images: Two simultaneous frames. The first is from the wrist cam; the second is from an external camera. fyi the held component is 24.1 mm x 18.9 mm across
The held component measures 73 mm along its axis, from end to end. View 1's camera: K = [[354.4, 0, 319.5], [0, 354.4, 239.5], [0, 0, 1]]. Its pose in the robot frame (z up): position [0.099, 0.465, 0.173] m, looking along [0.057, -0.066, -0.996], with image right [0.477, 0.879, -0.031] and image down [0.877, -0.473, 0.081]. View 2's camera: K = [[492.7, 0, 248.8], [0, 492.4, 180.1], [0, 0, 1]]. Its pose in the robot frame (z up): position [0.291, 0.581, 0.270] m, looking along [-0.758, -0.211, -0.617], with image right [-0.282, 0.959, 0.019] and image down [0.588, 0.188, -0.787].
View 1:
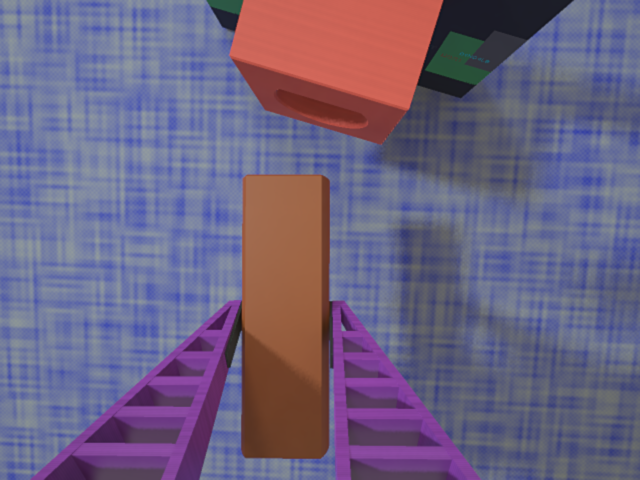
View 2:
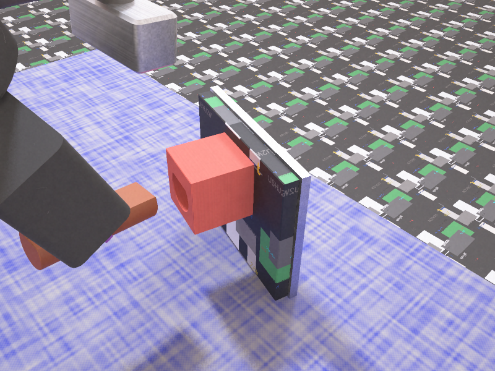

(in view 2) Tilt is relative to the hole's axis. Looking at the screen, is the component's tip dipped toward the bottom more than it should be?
No
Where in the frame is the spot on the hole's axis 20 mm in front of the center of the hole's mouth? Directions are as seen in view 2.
(149, 201)
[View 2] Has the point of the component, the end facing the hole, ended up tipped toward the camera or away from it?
Away from it
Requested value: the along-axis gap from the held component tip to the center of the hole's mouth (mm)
20.6
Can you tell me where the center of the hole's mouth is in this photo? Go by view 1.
(321, 110)
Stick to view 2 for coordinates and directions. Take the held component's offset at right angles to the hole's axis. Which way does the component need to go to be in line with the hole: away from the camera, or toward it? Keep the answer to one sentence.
It needs to go toward the camera.
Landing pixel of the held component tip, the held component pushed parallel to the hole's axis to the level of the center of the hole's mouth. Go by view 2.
(177, 188)
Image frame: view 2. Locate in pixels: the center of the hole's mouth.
(179, 191)
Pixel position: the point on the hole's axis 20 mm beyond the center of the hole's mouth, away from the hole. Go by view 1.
(300, 181)
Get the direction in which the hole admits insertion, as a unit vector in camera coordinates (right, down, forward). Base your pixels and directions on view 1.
[0.29, -0.95, -0.09]
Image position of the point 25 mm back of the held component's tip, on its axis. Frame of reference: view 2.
(110, 213)
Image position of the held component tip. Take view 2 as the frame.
(146, 197)
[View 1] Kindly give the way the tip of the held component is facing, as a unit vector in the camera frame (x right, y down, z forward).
[0.00, -1.00, 0.02]
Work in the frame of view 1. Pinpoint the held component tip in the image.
(286, 179)
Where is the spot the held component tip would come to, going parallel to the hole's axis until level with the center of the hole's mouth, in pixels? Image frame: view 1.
(307, 106)
